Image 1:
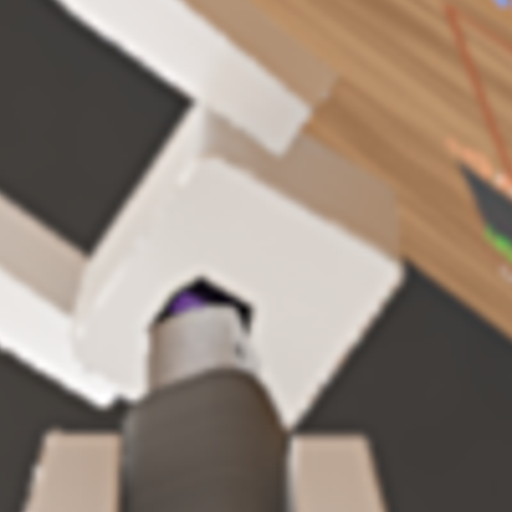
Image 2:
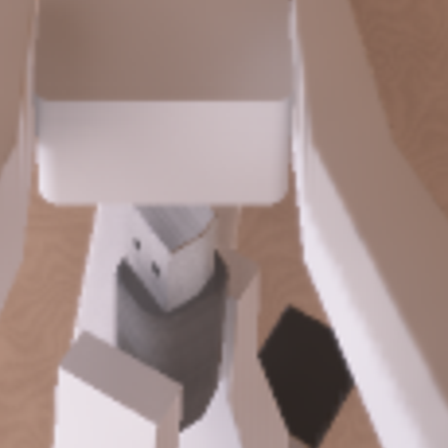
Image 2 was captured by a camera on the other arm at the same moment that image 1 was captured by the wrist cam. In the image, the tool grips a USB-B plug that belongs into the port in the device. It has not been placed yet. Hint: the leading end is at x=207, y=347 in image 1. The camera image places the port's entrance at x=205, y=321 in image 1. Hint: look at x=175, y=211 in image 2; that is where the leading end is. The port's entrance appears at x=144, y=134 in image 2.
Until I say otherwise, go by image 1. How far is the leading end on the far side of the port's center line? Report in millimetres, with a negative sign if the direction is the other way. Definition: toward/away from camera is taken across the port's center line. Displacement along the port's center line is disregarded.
-3.4
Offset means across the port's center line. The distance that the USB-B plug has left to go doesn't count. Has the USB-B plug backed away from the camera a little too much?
No
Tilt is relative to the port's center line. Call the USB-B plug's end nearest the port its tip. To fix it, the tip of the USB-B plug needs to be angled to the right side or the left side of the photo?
It needs to be angled to the right side.
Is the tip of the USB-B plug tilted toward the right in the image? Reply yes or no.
no
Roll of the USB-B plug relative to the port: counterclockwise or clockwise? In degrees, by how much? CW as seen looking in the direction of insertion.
34° clockwise
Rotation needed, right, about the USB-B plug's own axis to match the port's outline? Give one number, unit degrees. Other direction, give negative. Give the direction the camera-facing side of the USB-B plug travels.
-34
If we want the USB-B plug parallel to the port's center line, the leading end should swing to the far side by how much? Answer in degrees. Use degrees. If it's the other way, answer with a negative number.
3
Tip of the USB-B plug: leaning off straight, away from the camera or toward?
Toward
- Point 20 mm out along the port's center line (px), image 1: x=192, y=432
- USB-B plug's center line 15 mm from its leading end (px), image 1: x=206, y=445
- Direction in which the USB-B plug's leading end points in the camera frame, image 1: [0.01, -0.42, 0.91]
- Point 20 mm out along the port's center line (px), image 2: x=146, y=251
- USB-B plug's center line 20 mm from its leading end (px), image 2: x=170, y=309
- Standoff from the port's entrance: 11.4 mm
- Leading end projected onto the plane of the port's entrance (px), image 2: x=176, y=143
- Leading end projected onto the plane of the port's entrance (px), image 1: x=214, y=288
